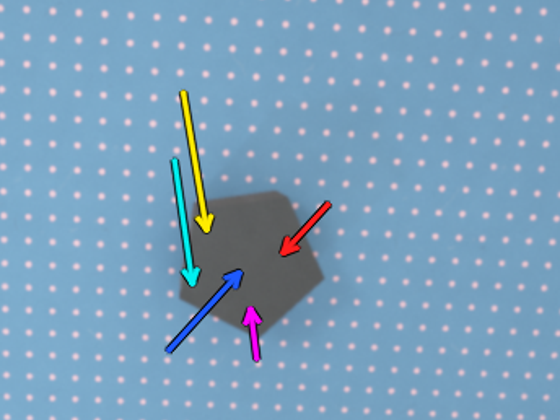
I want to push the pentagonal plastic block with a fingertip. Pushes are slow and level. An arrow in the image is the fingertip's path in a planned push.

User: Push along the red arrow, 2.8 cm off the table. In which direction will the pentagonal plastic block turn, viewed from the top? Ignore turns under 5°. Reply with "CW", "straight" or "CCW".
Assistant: CW
